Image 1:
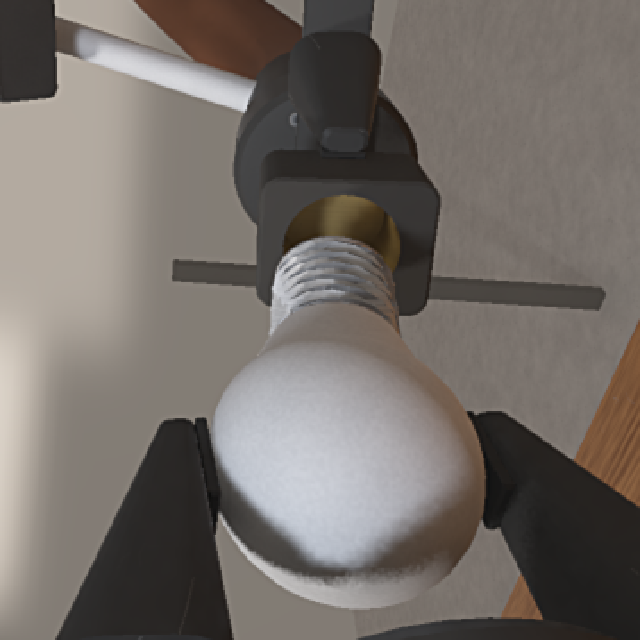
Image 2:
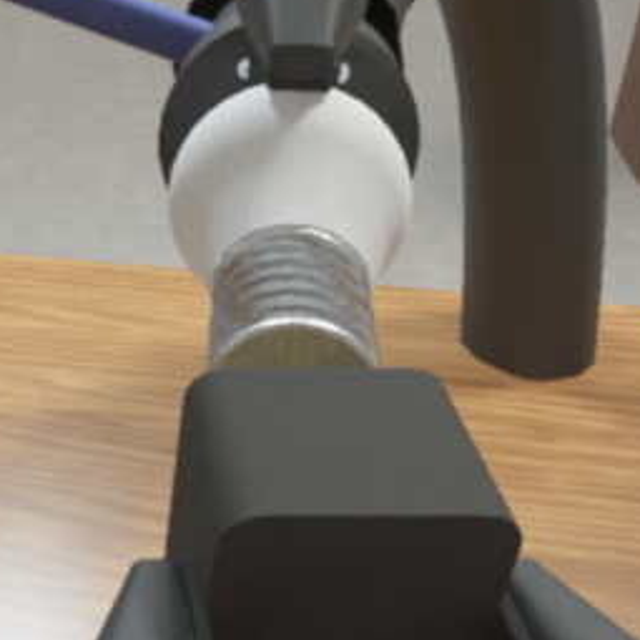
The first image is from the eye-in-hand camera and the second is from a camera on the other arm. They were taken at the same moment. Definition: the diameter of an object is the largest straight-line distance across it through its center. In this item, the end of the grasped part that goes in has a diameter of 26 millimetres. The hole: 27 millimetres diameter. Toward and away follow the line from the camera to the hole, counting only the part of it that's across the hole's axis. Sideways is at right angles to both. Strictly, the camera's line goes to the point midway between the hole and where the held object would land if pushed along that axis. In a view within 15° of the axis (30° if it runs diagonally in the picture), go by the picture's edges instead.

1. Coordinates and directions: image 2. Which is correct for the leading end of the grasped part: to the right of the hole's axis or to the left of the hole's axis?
right

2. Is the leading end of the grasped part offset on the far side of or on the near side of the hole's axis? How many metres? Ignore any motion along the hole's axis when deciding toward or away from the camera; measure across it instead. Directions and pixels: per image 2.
near side, 0.002 m

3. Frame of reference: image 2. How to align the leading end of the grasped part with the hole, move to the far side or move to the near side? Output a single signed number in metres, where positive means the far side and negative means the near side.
0.002

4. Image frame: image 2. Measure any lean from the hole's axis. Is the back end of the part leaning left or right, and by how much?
Right, 11.2°

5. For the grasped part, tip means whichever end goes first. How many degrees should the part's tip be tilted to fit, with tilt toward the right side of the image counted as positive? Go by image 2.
11.2°
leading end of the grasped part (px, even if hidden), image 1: (331, 281)
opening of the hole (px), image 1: (340, 248)
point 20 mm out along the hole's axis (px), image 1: (349, 281)
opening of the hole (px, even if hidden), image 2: (294, 474)
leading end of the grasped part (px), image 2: (292, 391)
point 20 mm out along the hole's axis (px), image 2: (265, 384)
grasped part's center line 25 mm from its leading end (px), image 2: (289, 292)
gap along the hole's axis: 0.015 m
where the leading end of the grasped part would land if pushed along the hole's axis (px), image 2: (316, 457)
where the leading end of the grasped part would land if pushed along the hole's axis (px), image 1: (326, 257)
